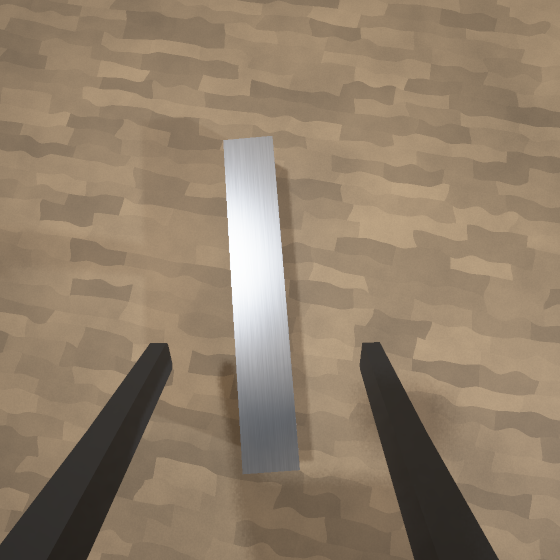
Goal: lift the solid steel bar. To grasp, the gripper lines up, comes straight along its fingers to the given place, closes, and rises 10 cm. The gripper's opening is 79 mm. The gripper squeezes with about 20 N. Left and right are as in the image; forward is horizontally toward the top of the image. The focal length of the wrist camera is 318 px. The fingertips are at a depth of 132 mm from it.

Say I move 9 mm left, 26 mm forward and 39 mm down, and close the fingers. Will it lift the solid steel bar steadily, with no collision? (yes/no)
yes

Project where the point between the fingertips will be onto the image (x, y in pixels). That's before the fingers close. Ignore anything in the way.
(253, 299)

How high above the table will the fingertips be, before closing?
18 mm

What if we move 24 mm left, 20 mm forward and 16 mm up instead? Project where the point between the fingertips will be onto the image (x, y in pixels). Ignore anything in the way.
(198, 304)

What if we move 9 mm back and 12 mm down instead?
(266, 371)

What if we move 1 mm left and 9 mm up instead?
(260, 356)

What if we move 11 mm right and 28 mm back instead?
(291, 424)

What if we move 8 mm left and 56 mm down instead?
(258, 345)

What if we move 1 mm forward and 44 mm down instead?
(270, 345)

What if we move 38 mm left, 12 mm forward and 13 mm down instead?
(184, 325)

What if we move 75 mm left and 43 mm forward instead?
(94, 253)
